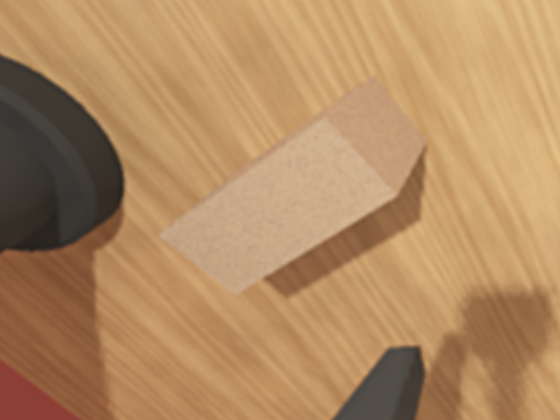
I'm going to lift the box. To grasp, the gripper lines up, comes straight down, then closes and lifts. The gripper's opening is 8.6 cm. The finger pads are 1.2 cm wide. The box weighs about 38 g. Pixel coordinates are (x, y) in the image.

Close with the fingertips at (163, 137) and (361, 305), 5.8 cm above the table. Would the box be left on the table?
Yes
